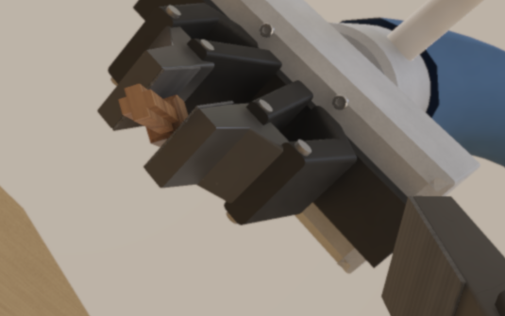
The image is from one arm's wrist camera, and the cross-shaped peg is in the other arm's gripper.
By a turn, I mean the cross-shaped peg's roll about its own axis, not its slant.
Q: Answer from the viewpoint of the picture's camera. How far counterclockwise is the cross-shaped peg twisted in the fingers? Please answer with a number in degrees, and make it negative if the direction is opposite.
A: -25

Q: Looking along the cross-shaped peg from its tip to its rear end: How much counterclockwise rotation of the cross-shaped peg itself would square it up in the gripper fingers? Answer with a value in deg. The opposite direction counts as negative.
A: 25
